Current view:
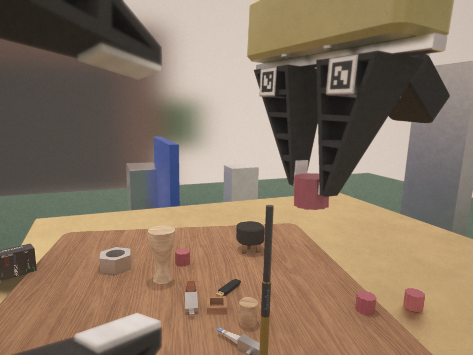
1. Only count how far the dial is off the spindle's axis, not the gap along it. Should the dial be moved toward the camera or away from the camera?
away from the camera
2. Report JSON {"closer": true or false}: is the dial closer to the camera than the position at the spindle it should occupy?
{"closer": true}
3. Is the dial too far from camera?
No
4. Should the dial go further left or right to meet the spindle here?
left
